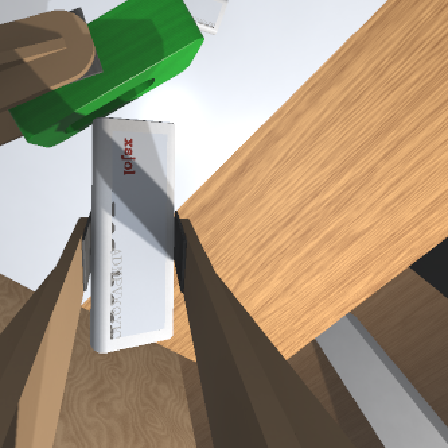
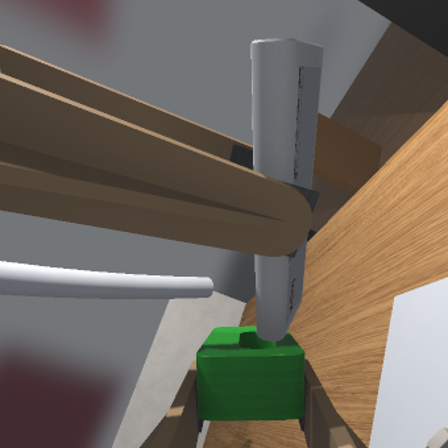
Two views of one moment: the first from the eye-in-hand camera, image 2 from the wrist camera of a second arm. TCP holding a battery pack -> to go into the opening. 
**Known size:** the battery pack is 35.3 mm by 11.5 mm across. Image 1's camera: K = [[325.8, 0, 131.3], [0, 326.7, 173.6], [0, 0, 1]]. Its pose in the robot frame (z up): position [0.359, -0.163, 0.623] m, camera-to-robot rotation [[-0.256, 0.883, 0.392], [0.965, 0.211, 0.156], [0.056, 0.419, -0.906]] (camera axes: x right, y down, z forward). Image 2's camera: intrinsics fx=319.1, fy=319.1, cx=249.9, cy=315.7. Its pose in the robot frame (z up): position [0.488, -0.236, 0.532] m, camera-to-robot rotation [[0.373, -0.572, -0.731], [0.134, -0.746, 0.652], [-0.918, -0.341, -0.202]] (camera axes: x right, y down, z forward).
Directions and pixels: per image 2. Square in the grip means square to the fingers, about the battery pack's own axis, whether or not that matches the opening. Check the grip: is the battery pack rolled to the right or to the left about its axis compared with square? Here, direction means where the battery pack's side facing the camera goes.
Left

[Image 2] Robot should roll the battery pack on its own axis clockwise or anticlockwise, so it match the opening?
anticlockwise

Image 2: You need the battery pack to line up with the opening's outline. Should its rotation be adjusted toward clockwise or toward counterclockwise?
It should be adjusted toward counterclockwise.

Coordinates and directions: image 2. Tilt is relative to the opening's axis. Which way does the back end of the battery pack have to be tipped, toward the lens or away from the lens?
Away from the lens

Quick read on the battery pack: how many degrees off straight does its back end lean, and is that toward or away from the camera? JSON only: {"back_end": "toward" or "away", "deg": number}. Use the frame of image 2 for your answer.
{"back_end": "toward", "deg": 31}

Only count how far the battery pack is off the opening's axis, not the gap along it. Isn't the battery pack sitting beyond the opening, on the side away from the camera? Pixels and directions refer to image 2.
Yes

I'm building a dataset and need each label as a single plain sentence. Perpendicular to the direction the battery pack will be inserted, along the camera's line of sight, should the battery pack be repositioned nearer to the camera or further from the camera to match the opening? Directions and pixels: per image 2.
It should be repositioned nearer to the camera.
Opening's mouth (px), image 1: [109, 106]
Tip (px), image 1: [135, 121]
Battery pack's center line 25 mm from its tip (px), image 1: [134, 182]
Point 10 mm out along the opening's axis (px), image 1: [122, 129]
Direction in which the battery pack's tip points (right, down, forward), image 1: [0.01, -1.00, 0.00]
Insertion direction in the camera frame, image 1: [-0.50, -0.86, -0.02]
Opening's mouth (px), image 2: [258, 338]
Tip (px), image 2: [280, 316]
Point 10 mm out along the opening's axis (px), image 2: [258, 314]
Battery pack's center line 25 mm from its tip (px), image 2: [282, 264]
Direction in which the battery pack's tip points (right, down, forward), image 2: [0.03, 0.80, 0.60]
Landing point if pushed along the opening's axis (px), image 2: [280, 335]
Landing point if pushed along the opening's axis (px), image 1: [124, 103]
